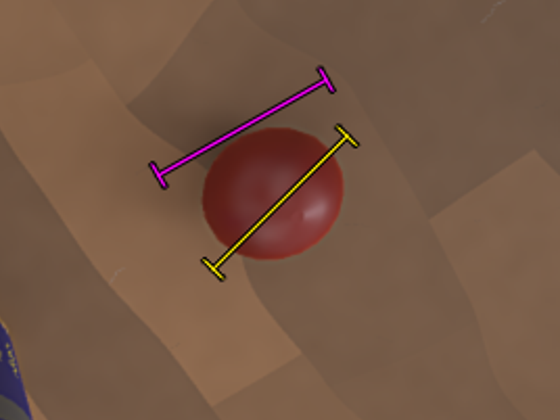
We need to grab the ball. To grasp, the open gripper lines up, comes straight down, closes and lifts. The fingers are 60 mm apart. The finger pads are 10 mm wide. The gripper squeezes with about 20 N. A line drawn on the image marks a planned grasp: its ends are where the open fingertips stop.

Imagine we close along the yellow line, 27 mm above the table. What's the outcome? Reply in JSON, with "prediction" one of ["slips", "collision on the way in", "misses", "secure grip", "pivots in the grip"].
{"prediction": "secure grip"}
